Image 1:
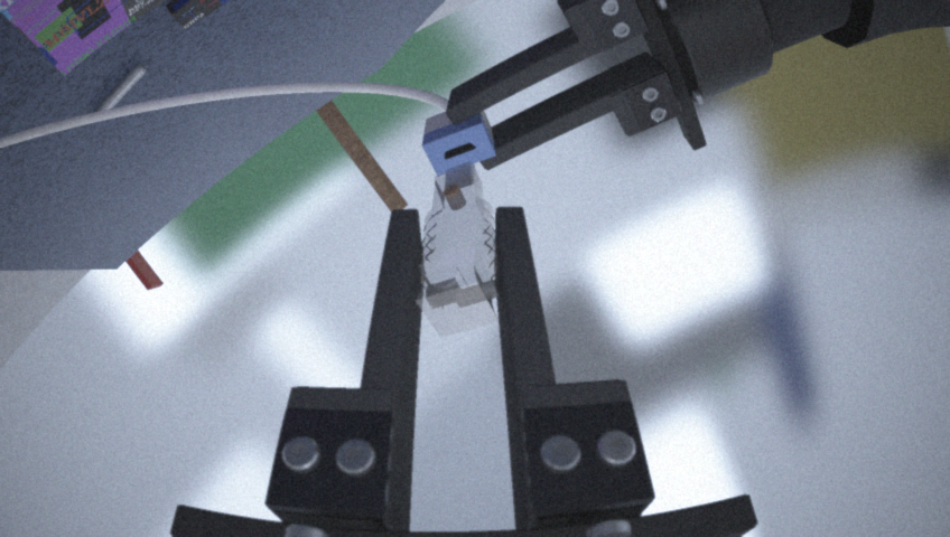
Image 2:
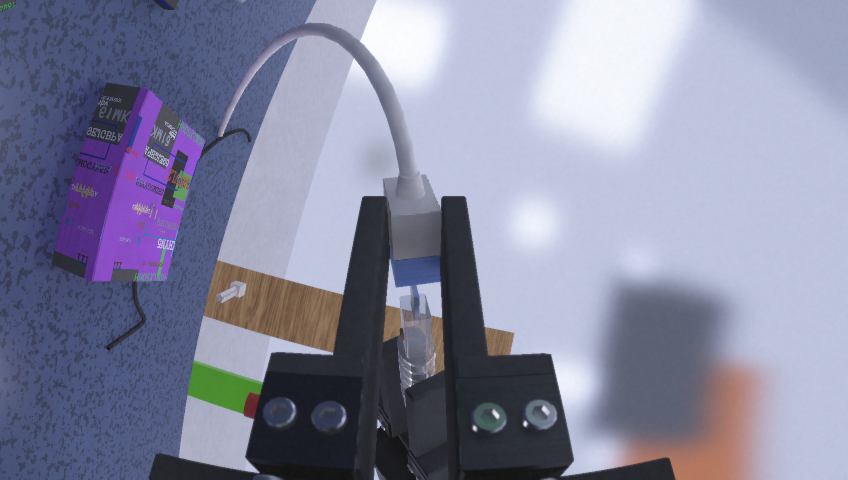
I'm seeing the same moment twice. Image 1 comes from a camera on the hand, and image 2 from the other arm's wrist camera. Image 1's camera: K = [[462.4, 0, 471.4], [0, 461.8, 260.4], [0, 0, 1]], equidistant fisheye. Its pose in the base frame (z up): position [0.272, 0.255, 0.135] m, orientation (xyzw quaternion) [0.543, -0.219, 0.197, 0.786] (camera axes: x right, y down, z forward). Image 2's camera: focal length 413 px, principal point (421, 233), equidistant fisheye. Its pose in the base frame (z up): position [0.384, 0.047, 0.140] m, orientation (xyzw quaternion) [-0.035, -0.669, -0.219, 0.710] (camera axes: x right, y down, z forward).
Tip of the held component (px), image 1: (459, 167)
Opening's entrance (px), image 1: (459, 150)
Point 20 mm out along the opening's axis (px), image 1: (459, 180)
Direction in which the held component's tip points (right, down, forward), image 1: [-0.02, -0.65, 0.76]
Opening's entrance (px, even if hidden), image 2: (412, 261)
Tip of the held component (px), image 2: (414, 288)
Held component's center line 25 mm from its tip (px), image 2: (416, 338)
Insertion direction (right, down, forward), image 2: [-0.01, -0.82, -0.57]
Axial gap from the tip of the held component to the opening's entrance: 0.0110 m
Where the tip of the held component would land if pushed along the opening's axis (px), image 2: (413, 261)
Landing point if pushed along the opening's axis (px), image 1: (459, 151)
